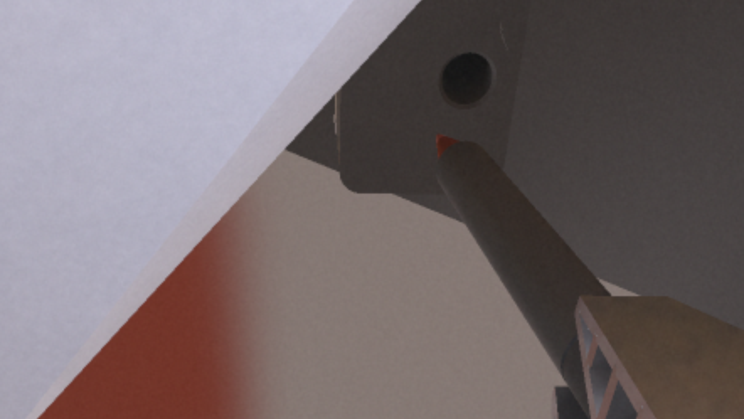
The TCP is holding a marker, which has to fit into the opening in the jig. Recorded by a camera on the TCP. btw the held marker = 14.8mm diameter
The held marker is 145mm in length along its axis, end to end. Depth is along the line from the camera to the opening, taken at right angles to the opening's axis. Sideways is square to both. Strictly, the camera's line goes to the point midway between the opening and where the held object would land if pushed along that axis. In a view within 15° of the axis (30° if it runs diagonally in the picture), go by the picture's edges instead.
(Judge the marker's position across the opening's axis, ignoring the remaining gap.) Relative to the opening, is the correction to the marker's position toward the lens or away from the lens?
Toward the lens
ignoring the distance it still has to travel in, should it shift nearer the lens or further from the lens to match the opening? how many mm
nearer the lens, 7.0 mm
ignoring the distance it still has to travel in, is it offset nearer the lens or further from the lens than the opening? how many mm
further from the lens, 7.0 mm
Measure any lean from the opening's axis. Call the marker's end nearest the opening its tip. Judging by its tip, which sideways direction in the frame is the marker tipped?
Left
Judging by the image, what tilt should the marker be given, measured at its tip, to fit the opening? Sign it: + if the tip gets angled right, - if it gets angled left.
6.8°
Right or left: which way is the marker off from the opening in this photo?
It's off to the left.
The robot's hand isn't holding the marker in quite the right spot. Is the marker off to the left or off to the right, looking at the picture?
It's off to the left.
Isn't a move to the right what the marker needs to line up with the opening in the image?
Yes
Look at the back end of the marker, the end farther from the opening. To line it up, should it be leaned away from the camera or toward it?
Away
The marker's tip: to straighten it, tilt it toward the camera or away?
Toward, by 3.4°.
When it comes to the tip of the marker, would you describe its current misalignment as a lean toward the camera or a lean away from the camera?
Away
